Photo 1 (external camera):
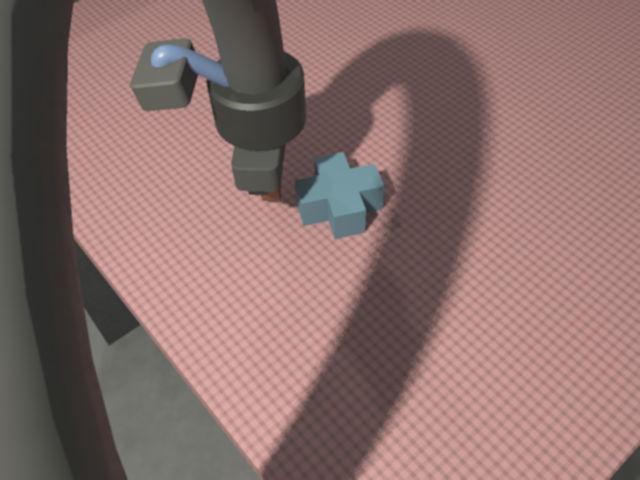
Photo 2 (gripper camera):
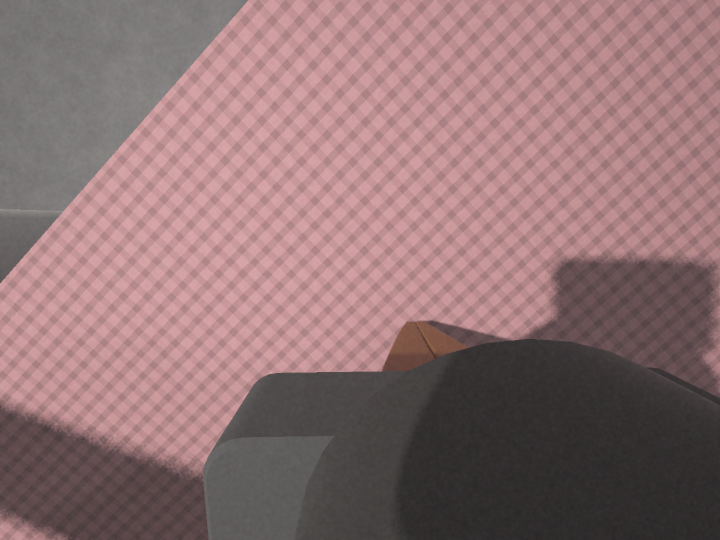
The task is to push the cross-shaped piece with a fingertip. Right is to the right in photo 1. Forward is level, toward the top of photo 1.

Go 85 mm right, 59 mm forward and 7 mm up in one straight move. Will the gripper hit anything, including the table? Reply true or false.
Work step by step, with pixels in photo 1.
Path of the gripper's tip: (272, 198) to (363, 144)
Height above the table: 9 mm to 16 mm
After 18 mm, a finger hits the cross-shaped piece at (294, 180).
Answer: true
